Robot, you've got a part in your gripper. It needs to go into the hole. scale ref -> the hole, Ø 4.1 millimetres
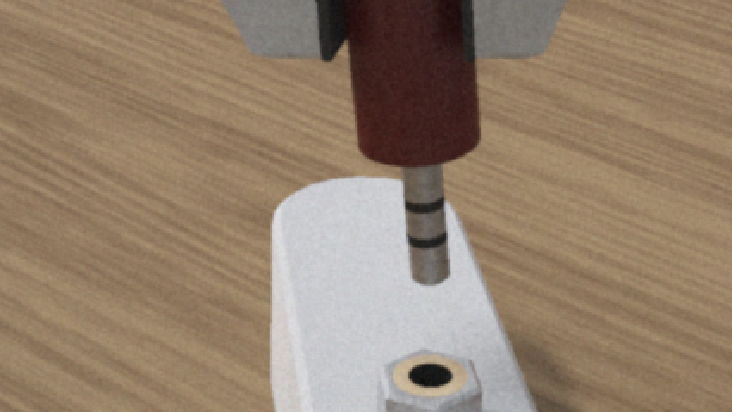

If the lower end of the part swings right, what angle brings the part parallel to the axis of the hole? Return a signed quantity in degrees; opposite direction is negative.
-7
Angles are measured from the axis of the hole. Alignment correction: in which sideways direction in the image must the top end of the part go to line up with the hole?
Right
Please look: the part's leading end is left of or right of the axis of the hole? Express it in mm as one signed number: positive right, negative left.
-0.5
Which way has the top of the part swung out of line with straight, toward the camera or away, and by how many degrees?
Toward the camera, 2°
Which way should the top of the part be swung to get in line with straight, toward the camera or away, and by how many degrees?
Away from the camera, 2°
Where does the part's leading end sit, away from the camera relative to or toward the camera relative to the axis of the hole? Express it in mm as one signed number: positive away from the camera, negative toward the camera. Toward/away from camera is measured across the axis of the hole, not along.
0.1
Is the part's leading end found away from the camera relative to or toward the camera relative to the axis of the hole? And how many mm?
away, 0.1 mm
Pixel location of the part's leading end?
(430,279)
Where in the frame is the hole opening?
(430,375)
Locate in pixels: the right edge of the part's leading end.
(444,278)
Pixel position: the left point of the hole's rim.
(407,375)
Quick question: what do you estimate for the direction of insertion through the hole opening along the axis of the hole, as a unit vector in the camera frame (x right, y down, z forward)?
[-0.11, 0.91, 0.40]
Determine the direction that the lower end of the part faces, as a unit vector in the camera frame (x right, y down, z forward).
[0.00, 0.90, 0.44]
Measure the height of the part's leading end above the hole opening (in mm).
10.2 mm
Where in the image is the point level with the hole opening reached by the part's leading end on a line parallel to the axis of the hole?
(425,375)
